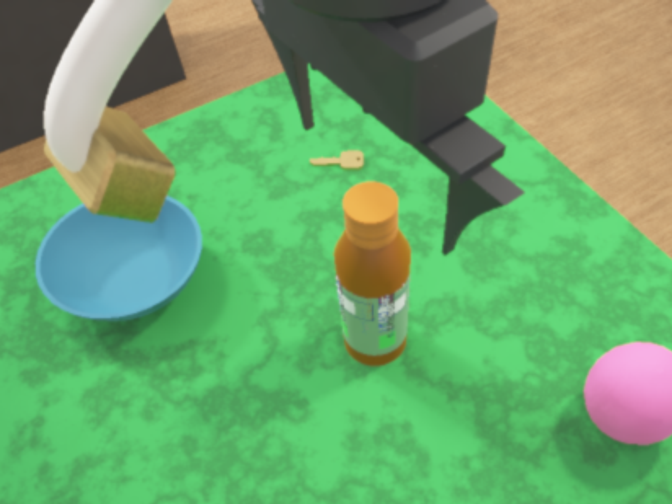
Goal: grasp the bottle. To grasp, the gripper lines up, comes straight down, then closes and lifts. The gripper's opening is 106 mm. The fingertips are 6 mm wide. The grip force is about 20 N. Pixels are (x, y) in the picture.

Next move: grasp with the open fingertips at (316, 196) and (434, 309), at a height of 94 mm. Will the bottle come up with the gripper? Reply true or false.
true
